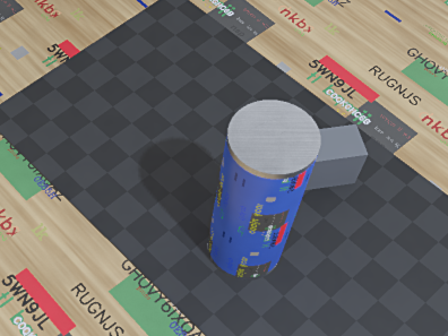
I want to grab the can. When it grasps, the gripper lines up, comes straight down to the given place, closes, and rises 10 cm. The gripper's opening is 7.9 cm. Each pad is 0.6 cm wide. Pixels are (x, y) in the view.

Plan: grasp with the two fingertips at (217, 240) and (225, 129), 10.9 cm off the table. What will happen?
A finger catches its edge, and pushes it aside.
